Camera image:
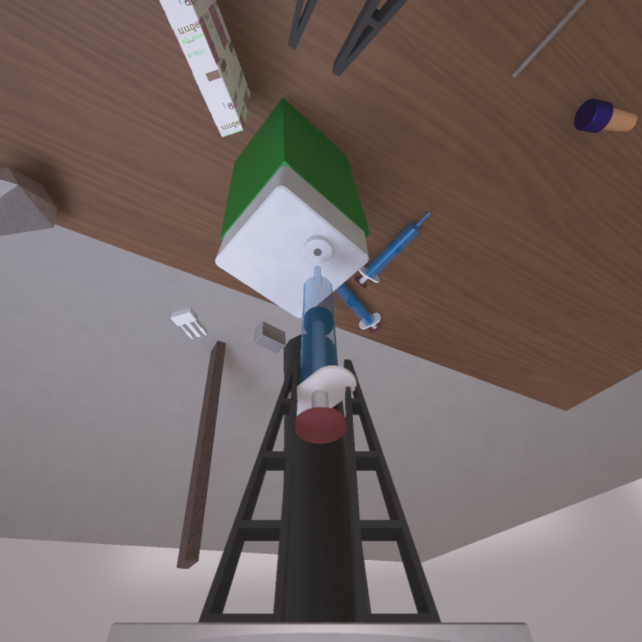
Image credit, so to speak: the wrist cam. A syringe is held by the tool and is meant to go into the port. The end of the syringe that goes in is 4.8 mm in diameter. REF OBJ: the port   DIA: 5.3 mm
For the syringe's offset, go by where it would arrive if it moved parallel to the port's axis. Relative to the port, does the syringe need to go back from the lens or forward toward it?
Forward toward the lens, 5.2 mm.
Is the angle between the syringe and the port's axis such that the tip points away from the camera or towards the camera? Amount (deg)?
away, 4 deg
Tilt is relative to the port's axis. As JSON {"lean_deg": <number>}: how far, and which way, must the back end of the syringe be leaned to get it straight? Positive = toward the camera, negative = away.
{"lean_deg": -4}
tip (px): [317, 268]
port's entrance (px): [317, 252]
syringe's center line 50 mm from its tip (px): [318, 320]
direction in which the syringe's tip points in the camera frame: [-0.02, -0.60, 0.80]
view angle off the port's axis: 32 deg
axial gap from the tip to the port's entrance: 0.0094 m
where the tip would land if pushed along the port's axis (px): [317, 259]
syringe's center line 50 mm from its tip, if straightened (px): [316, 326]
